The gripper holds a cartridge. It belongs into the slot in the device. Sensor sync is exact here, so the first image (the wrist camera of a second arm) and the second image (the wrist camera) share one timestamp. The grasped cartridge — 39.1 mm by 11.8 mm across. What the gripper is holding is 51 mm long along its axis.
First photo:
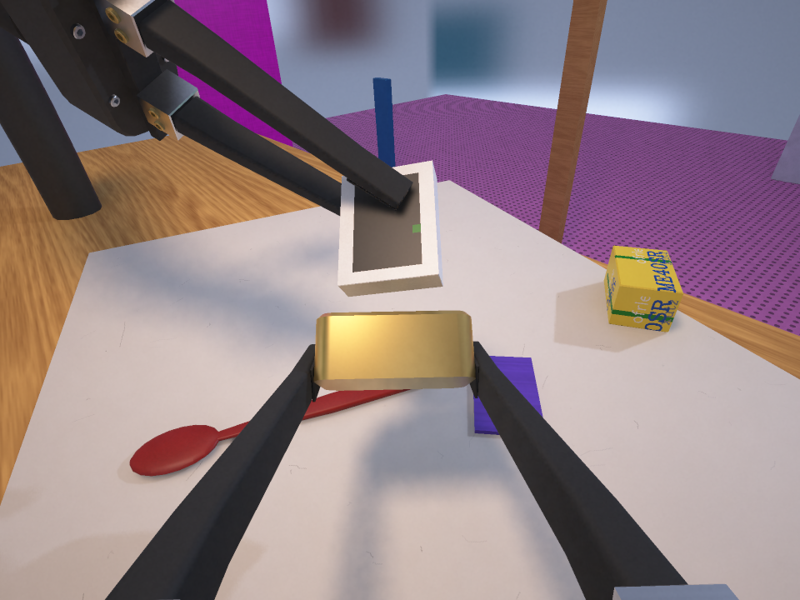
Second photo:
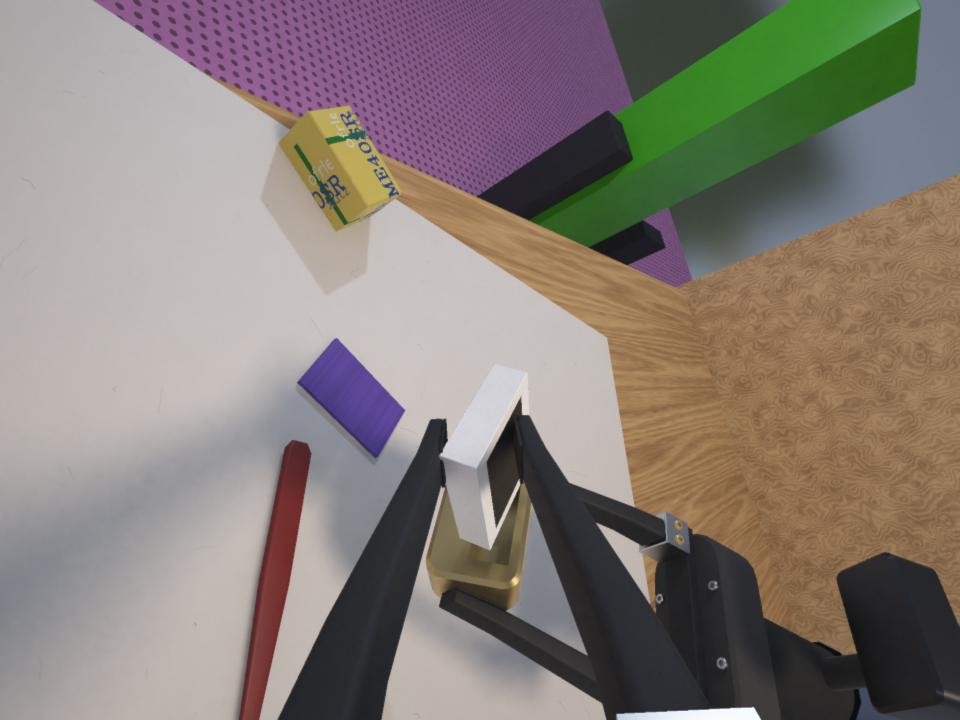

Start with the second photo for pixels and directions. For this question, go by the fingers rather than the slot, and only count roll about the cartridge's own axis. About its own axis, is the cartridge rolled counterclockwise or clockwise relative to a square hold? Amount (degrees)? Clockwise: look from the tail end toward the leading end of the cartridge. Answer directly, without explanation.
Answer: 27° clockwise

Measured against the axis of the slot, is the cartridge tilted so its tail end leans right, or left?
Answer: Left

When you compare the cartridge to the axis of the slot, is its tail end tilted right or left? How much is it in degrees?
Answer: 4° left

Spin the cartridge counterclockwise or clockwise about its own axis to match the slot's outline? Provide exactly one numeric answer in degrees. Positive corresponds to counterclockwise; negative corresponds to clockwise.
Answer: 14

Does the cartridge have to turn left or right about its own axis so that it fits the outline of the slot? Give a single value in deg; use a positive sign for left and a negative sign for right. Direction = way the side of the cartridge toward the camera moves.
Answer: -14

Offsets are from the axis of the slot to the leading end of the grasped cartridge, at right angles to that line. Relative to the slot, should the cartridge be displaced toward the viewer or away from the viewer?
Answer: Away from the viewer

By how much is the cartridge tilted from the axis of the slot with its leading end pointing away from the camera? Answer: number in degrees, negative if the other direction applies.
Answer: -1

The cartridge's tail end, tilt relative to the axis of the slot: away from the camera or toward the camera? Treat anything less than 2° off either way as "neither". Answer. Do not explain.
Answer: neither
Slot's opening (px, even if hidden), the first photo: (397, 319)
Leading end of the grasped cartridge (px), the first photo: (390, 286)
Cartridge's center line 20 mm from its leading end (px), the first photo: (390, 240)
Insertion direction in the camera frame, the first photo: [0.02, 0.95, -0.31]
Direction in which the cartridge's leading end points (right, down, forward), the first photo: [0.02, 0.93, -0.37]
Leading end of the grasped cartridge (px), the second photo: (497, 498)
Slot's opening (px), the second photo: (497, 509)
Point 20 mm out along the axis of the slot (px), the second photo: (497, 483)
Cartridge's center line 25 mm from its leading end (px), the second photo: (492, 460)
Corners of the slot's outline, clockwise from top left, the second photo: (488, 461), (523, 467), (508, 565), (467, 558)
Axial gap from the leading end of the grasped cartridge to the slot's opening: 13.2 mm
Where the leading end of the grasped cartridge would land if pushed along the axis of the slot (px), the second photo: (497, 514)
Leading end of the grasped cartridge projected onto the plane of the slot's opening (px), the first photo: (391, 319)

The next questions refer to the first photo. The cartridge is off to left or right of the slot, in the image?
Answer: Left

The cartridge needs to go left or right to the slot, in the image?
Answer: Right
